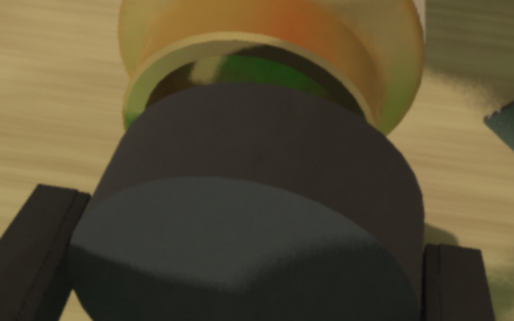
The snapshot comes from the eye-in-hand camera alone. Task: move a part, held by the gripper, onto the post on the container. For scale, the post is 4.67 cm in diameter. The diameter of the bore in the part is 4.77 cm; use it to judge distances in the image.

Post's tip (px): [247, 138]
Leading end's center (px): [267, 201]
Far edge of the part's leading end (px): [243, 292]
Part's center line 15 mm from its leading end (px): [246, 279]
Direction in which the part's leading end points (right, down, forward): [0.14, -0.54, 0.83]
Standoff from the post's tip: 13.3 mm
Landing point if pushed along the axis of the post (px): [279, 144]
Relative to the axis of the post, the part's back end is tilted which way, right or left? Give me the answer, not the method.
Left
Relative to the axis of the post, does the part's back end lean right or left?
Left
